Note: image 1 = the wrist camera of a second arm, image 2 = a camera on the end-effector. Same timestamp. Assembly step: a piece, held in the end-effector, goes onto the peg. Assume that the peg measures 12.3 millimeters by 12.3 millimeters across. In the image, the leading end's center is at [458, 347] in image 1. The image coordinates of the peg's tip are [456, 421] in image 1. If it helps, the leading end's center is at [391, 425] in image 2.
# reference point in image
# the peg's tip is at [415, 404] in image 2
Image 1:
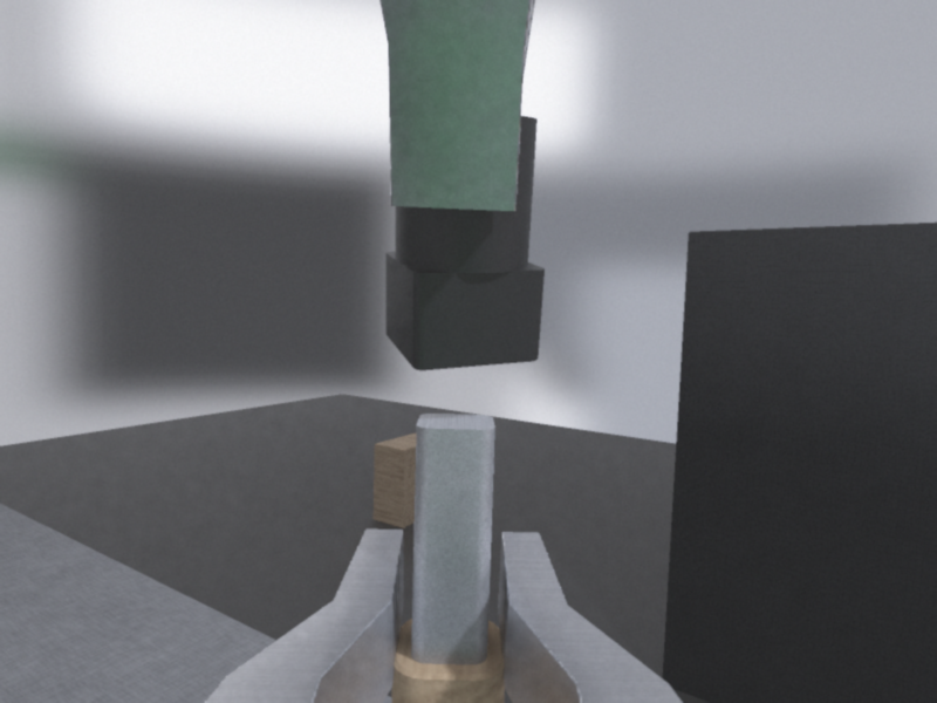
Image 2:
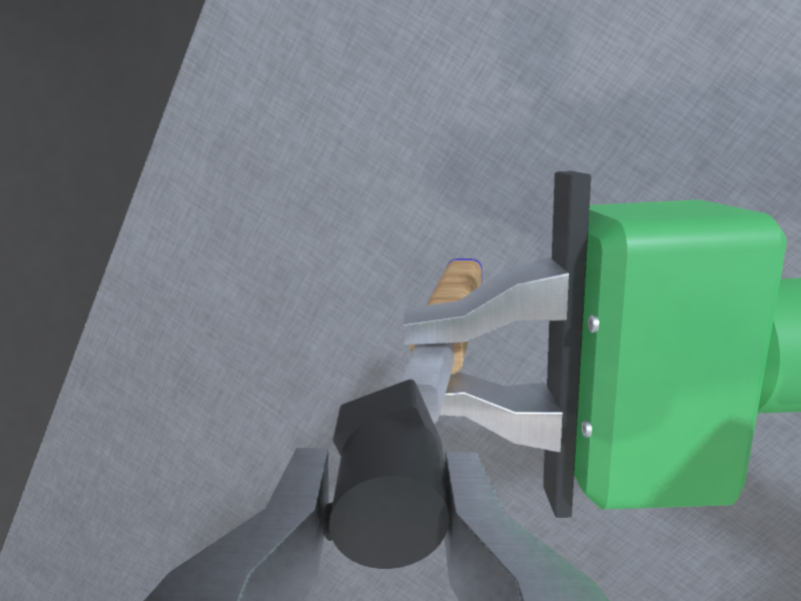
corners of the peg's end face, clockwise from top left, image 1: [420, 412], [492, 414], [495, 430], [415, 428]
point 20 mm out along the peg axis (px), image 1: [459, 297]
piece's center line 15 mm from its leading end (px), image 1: [461, 257]
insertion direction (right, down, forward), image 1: [-0.03, 1.00, 0.09]
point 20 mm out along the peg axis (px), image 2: [400, 444]
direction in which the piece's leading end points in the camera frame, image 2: [-0.01, -0.29, 0.96]
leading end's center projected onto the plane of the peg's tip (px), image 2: [400, 403]
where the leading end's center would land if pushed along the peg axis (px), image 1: [456, 415]

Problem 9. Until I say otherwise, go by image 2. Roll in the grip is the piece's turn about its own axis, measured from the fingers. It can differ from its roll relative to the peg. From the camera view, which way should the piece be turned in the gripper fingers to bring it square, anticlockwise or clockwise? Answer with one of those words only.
clockwise

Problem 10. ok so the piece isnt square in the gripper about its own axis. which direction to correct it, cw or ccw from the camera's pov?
cw

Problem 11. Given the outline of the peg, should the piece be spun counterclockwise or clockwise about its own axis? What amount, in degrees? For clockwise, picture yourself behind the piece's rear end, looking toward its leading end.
clockwise, 20°

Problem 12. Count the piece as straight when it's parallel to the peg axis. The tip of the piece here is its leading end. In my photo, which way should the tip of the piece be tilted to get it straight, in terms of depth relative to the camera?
Toward the camera

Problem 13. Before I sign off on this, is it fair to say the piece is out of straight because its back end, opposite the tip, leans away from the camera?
No

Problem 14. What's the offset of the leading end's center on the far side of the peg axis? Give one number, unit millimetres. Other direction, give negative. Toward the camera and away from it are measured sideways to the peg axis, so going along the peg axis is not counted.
2

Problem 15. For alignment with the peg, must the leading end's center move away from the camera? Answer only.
no

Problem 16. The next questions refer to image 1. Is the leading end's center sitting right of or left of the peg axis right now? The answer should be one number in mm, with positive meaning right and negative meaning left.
0

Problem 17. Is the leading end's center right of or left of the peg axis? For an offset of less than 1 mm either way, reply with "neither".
neither
